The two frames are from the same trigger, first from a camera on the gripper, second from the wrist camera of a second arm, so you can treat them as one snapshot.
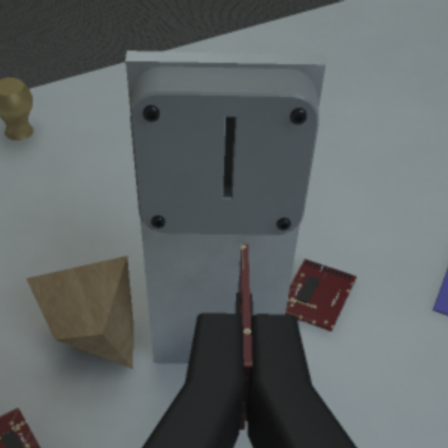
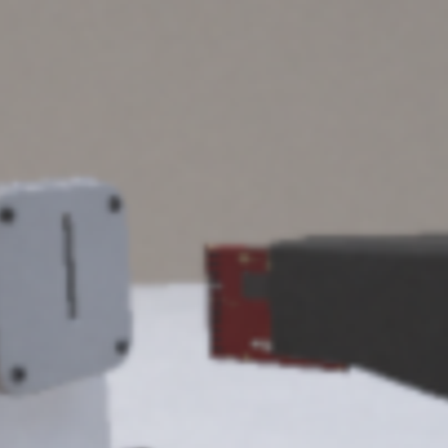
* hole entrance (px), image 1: [228, 160]
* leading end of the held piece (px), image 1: [241, 281]
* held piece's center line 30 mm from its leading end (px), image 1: [244, 385]
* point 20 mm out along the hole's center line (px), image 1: [229, 212]
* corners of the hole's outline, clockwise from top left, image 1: [225, 117], [235, 118], [231, 198], [222, 198]
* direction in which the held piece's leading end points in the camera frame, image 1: [0.01, -0.81, 0.59]
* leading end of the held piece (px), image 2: [207, 302]
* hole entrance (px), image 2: [70, 268]
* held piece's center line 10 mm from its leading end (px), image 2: [247, 304]
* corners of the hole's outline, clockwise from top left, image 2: [63, 214], [70, 213], [76, 321], [70, 322]
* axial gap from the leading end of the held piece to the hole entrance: 36 mm
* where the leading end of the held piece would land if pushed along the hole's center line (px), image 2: [81, 295]
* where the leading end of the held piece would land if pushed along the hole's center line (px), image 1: [239, 181]
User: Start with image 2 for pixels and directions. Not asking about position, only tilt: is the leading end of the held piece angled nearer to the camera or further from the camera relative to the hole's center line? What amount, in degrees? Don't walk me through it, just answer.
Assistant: 0°
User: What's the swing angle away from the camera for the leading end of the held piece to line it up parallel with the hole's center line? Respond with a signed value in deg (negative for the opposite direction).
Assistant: 0
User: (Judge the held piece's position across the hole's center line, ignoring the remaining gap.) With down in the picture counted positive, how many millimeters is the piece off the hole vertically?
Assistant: 6 mm
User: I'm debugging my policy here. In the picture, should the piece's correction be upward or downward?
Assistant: Upward
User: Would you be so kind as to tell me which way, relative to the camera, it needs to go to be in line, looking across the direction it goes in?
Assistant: Toward the camera
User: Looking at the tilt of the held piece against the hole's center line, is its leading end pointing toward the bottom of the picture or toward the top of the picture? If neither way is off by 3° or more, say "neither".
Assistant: neither
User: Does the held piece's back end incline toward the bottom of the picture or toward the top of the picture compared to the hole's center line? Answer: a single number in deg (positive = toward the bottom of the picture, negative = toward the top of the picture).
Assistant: 0
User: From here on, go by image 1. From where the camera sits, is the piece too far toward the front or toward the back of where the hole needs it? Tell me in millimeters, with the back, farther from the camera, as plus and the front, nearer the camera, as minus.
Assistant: +7 mm
